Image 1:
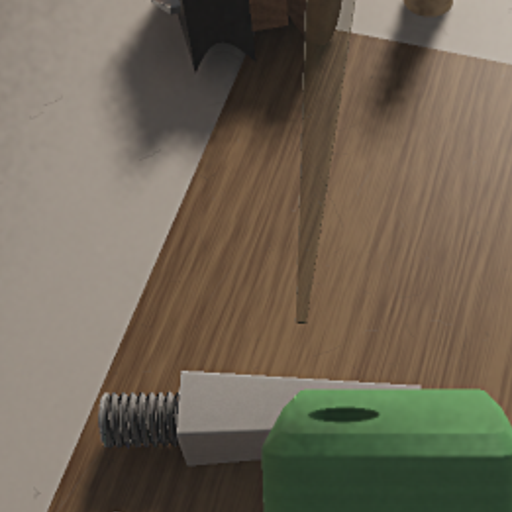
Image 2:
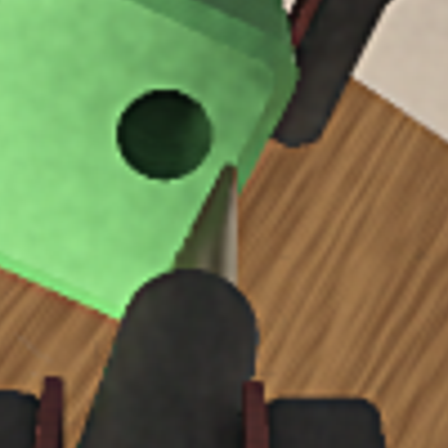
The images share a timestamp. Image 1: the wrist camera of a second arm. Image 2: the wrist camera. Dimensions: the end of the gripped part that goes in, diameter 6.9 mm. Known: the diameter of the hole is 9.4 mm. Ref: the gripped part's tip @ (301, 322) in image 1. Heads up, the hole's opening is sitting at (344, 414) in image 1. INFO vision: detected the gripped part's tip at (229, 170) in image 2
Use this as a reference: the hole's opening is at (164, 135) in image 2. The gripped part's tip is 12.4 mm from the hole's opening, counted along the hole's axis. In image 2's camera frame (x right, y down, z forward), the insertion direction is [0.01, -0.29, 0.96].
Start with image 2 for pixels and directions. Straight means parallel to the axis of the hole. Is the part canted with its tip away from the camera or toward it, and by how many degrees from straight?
Tip away from the camera, 5.7°

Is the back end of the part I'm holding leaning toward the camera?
Yes.

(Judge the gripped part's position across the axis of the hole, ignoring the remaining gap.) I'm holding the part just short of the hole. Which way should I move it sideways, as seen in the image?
Left.

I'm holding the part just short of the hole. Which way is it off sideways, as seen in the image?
Right.

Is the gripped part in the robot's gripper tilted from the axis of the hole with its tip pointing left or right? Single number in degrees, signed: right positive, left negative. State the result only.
4.5

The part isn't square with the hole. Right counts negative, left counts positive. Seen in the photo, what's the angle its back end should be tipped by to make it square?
-4.5°

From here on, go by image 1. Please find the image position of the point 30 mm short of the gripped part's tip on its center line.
(324, 69)

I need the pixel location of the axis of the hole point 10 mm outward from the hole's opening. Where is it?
(343, 338)

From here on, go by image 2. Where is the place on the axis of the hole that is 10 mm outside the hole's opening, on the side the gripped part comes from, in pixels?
(164, 168)

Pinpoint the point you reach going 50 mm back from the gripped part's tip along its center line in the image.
(188, 339)

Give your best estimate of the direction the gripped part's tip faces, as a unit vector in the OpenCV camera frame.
[0.09, -0.20, 0.98]

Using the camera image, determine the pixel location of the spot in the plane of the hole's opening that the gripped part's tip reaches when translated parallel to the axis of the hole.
(226, 128)

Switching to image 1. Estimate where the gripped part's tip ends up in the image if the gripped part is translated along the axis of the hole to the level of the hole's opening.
(303, 419)

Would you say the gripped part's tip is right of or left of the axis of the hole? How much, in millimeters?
left, 5.3 mm

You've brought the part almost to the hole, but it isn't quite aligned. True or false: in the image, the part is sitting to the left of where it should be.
True
